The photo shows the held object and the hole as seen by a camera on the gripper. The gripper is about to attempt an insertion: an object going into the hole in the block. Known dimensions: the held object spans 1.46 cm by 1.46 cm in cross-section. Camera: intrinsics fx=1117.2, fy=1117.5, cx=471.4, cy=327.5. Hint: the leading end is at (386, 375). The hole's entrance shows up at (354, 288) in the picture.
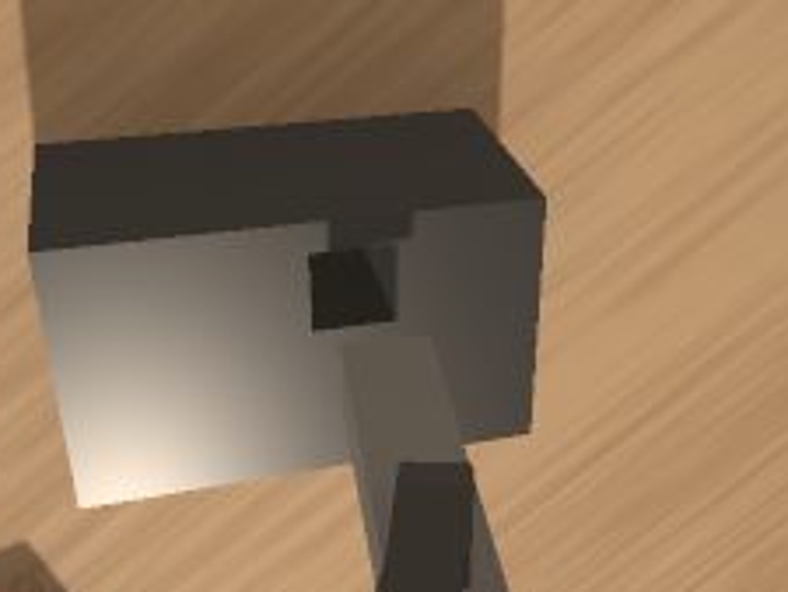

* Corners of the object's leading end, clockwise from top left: (339, 344), (430, 334), (429, 404), (343, 414)
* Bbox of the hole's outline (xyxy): [308, 243, 398, 331]
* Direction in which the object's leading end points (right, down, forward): [-0.21, -0.58, 0.78]
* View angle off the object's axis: 39°
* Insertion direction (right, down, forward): [-0.29, -0.51, 0.81]
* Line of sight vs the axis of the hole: 31°
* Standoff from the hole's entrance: 21.9 mm
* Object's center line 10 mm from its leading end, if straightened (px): (400, 409)
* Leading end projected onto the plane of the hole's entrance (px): (357, 308)
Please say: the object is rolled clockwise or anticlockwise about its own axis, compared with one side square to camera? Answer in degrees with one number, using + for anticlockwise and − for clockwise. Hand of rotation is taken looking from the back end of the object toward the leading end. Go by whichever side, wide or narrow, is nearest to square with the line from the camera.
-10
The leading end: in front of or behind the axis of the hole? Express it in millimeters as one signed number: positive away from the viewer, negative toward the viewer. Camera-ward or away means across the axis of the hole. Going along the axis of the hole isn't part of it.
4.2
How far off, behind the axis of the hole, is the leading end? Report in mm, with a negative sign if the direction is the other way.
4.2
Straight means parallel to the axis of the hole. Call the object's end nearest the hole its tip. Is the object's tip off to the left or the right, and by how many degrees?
The right, 6°
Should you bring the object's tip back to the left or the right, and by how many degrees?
The left, 6°
